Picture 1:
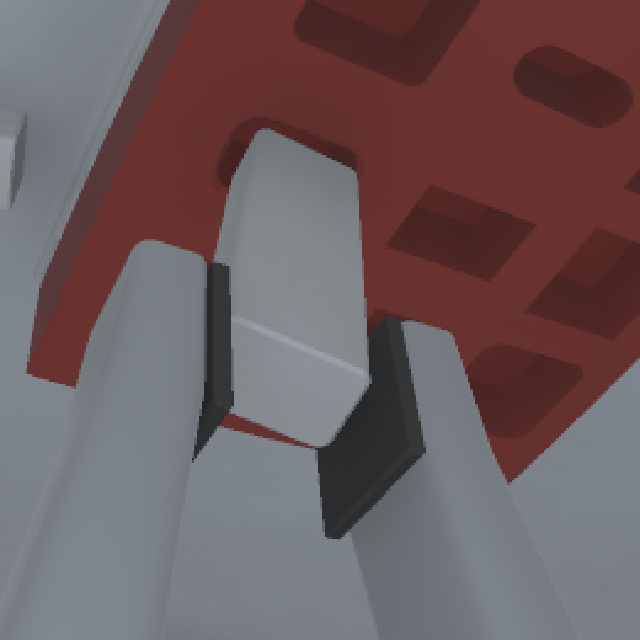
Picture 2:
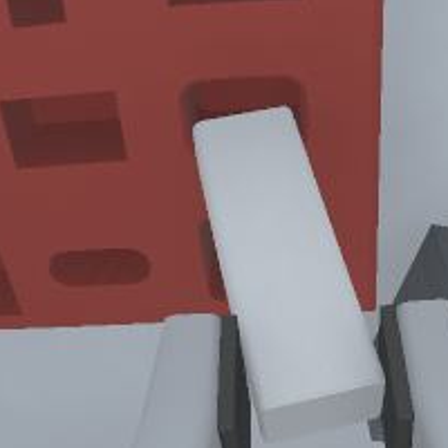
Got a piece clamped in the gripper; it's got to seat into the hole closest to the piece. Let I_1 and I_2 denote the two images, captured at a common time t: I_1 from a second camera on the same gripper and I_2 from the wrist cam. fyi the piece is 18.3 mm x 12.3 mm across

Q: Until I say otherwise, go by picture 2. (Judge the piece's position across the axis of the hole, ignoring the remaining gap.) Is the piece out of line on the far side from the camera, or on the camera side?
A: On the far side from the camera, 1.7 mm.
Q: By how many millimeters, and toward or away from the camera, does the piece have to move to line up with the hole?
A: 1.7 mm toward the camera.
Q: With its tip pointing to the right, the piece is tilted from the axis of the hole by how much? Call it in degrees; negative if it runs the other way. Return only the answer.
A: -13
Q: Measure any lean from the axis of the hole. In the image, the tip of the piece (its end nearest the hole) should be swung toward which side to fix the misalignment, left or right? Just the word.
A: right
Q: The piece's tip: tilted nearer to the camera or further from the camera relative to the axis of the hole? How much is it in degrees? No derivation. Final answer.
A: Nearer, 9 degrees
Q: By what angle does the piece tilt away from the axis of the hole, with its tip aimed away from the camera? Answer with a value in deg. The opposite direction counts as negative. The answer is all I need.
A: -9
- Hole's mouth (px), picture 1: (287, 172)
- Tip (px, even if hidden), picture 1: (294, 179)
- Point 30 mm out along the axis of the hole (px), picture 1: (299, 300)
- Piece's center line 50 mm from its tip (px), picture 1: (280, 348)
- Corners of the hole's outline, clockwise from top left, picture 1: (248, 115), (365, 159), (322, 224), (209, 185)
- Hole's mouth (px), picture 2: (244, 118)
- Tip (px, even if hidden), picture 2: (243, 136)
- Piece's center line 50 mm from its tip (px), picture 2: (310, 368)
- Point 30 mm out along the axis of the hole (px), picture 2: (239, 219)
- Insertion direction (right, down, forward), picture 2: [-0.12, -0.65, 0.75]
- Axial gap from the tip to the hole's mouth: 3.6 mm
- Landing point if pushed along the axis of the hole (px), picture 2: (244, 126)
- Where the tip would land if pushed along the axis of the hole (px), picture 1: (292, 165)
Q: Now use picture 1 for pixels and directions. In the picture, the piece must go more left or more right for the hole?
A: More left
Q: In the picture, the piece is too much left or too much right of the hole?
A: Too much right
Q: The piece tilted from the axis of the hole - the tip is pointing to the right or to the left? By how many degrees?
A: Right, 4 degrees
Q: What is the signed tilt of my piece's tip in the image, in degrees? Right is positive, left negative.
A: 4°
